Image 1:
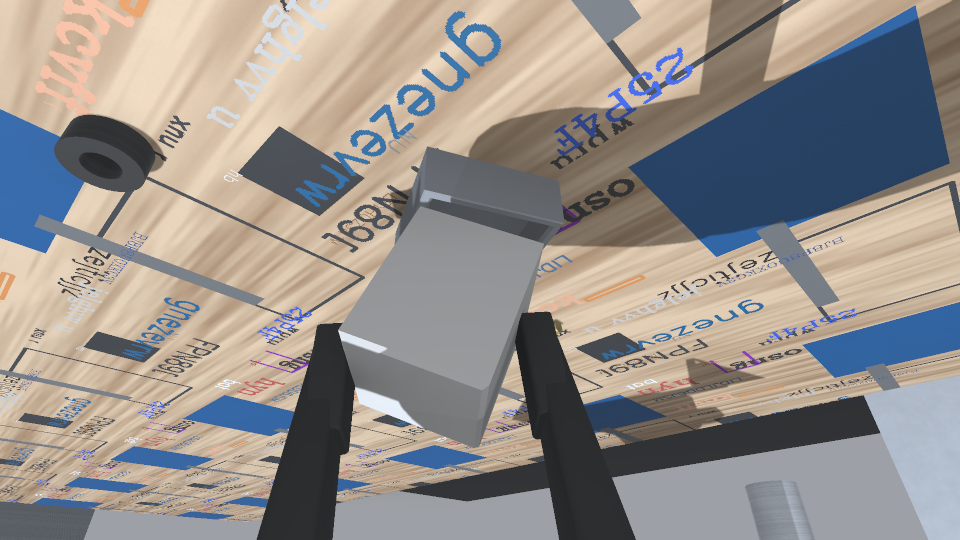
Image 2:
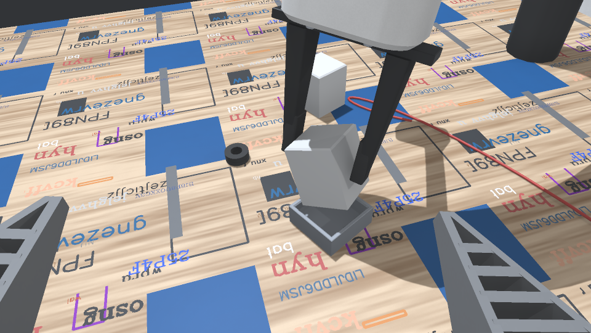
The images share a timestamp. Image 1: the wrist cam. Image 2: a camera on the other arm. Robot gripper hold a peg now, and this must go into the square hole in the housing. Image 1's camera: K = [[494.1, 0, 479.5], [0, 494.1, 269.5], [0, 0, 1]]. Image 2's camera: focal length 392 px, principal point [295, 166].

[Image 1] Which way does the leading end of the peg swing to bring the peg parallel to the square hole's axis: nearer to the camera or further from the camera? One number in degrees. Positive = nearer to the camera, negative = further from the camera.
8
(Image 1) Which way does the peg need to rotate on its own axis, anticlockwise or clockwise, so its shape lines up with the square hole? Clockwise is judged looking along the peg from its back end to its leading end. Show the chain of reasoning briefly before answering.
Across its leading end, its midline runs from [427, 247] to [531, 281]
Matched to the square hole, that would run from [429, 237] to [526, 290]
So it's rolled about 18° anticlockwise
Answer: Clockwise
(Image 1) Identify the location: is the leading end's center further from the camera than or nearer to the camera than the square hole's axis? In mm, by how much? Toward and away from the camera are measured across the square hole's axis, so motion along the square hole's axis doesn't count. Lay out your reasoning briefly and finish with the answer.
Image 1: leading end at [478, 264], square hole at [472, 249]
Image 2: leading end at [336, 194], square hole at [330, 206]
Let g be the gap along the axis, d the offset away from image 1's camera, and s the offset to the right in image 1
s ≈ 1.9 mm
In image 1 it looks 4.5 mm out along the axis: 0.81 g + 0.58 d = 4.5
In image 2 it looks 9.3 mm out along the axis: 0.65 g - 0.7 d - 0.29 s = 9.3
Solving: g = 9.4 mm, d = -5.4 mm
Answer: Nearer, 5.4 mm
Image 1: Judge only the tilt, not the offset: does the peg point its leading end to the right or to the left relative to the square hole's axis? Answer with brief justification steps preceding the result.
Leading end at [478, 264]
30 mm back along its center line: [440, 341]
If it were straight, that would be at [479, 353]
The difference has a component of 38.2 px to the left
At about 3.63 px/mm, that's 38.2 / 3.63 = 10.5 mm
Its back end leans asin(10.5 / 30) = 20° that way, so its leading end points to the right
Answer: Right
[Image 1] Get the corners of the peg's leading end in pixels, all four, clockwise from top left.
[426, 207], [540, 242], [524, 313], [428, 281]
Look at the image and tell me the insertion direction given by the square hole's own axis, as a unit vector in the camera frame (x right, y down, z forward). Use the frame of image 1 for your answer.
[-0.01, -0.83, 0.55]
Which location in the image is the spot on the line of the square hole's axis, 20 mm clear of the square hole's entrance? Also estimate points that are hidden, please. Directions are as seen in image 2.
[331, 187]
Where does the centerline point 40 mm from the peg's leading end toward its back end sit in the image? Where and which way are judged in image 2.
[322, 146]
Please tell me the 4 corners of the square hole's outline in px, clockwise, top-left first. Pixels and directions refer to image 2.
[294, 205], [330, 180], [367, 206], [331, 235]
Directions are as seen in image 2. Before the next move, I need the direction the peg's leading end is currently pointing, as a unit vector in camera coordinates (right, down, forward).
[0.28, 0.86, 0.43]
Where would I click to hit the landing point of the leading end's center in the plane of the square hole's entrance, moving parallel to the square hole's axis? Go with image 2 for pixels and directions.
[336, 202]
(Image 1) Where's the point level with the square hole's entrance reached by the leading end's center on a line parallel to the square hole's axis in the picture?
[478, 240]
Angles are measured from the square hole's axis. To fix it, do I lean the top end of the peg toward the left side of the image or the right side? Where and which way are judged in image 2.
Right side
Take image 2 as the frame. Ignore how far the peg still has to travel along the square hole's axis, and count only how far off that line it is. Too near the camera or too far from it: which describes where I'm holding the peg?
Too far from it.
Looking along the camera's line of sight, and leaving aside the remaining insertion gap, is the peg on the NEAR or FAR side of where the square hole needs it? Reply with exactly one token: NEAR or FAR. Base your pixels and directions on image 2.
FAR
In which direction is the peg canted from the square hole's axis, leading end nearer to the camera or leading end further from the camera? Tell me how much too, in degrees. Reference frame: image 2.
Nearer, 15 deg
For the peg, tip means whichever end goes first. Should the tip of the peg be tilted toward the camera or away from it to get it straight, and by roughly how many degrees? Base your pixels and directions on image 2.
Away from the camera, 15°
